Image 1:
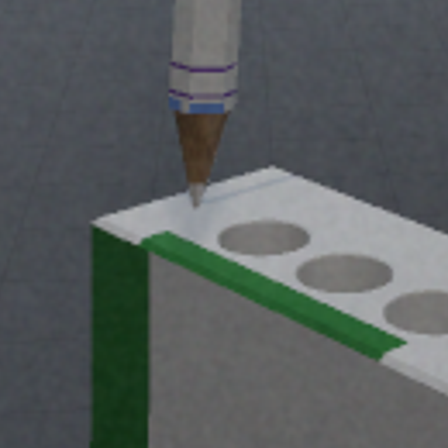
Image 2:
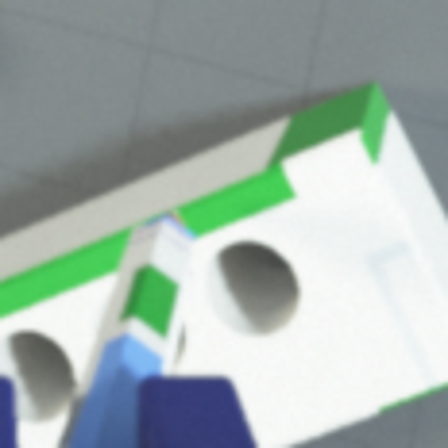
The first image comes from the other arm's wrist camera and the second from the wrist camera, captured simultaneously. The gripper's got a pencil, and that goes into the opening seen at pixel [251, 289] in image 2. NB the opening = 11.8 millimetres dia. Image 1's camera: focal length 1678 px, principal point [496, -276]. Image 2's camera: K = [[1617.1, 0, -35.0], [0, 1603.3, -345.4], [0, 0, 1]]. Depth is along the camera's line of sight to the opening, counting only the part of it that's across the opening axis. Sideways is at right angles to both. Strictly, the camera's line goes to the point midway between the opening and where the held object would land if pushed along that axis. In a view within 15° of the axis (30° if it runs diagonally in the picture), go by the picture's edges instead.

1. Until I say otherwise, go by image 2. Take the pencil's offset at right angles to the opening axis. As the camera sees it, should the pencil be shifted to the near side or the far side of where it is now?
the far side

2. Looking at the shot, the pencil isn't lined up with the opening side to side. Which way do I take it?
Right

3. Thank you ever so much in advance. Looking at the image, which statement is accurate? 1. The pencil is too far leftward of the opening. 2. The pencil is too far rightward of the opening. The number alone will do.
1

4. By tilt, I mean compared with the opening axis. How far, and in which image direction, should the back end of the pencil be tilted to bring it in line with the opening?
5.5° to the left

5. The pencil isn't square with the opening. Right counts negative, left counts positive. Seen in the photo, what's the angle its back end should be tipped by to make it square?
5.5°

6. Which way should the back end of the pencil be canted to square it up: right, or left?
It should be canted left.
